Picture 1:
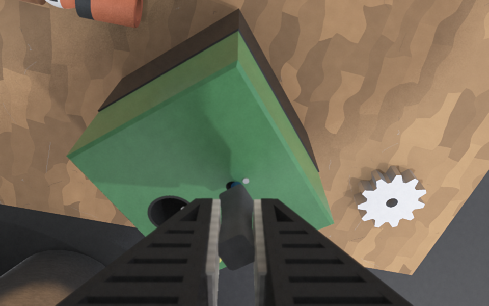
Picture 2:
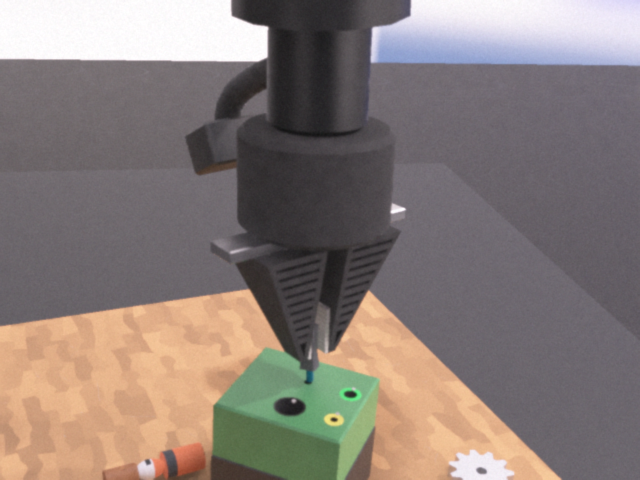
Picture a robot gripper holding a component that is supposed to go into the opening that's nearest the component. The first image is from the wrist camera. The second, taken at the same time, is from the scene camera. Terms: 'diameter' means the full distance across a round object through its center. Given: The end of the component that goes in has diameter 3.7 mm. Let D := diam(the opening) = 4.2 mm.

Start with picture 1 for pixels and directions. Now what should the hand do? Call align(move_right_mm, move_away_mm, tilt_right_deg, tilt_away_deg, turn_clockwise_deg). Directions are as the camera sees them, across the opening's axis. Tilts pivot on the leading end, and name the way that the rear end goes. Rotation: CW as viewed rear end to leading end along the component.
align(-1.4, 0.3, 0, 7, 0)
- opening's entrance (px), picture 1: (232, 186)
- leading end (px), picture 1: (236, 186)
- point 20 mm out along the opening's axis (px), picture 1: (231, 231)
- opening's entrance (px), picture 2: (307, 382)
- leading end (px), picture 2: (309, 380)
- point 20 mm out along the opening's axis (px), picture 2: (310, 349)
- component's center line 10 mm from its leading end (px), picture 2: (309, 363)
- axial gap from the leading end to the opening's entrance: 0 mm
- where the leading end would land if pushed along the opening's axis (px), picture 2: (309, 381)
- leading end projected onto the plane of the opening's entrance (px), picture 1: (236, 185)
